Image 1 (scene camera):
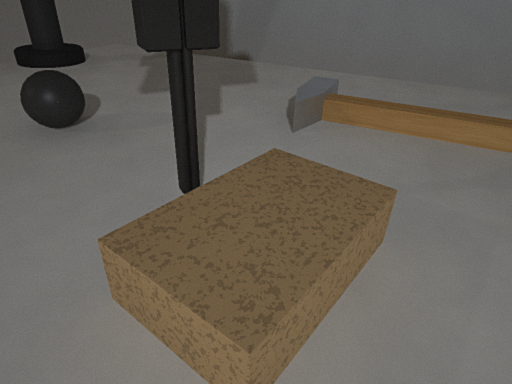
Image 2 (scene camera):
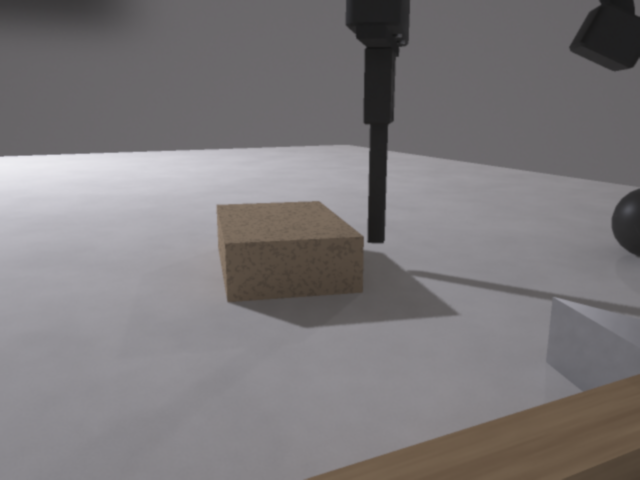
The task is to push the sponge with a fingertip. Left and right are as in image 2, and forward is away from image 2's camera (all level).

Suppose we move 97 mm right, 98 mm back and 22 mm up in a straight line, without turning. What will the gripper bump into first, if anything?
Nothing
